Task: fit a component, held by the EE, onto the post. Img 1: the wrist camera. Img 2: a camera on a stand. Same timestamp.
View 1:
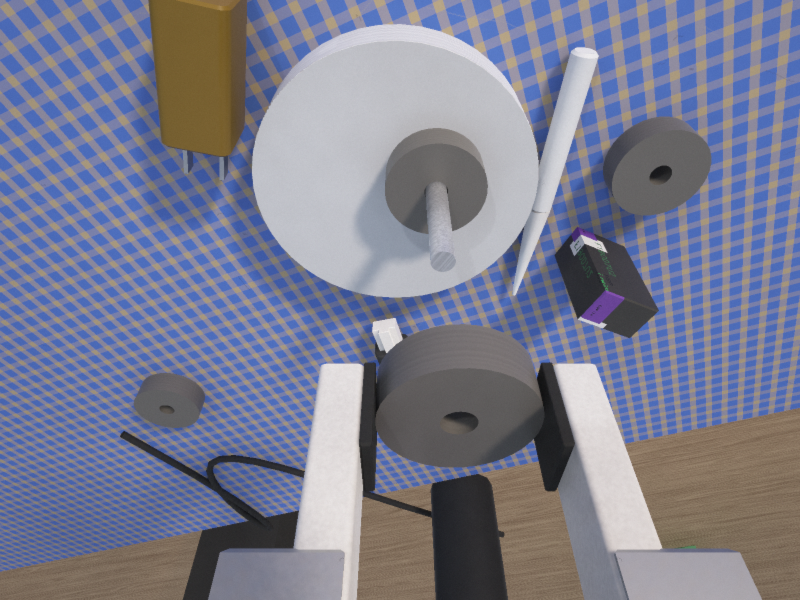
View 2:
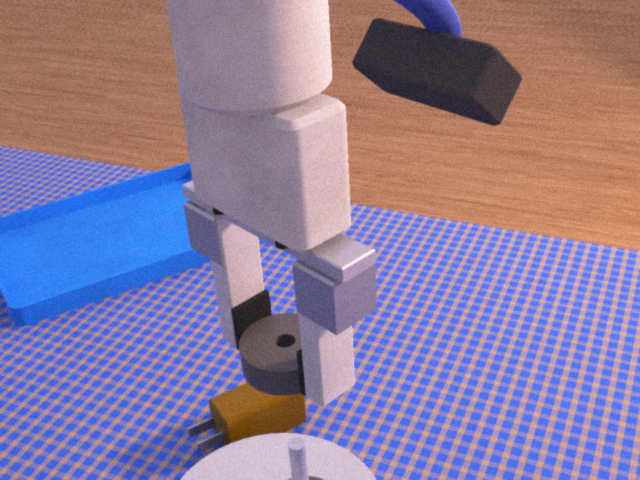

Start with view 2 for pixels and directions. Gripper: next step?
It's lined up and straight, so guide it straight on.
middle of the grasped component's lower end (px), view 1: (454, 378)
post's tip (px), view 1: (443, 261)
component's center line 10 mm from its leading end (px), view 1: (458, 414)
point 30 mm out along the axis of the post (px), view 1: (450, 336)
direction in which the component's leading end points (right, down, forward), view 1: [0.00, -0.67, 0.74]
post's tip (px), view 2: (296, 443)
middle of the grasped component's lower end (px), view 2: (287, 364)
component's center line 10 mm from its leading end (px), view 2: (285, 345)
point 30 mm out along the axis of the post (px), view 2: (290, 389)
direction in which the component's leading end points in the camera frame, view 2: [0.06, 0.85, 0.52]
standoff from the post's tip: 43 mm
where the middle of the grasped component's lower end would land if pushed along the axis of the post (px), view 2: (296, 443)
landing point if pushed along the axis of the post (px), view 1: (443, 262)

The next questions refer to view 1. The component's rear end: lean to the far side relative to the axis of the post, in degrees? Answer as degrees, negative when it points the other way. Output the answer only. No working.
0

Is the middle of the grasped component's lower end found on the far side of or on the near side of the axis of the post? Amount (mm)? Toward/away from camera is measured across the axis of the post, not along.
0 mm
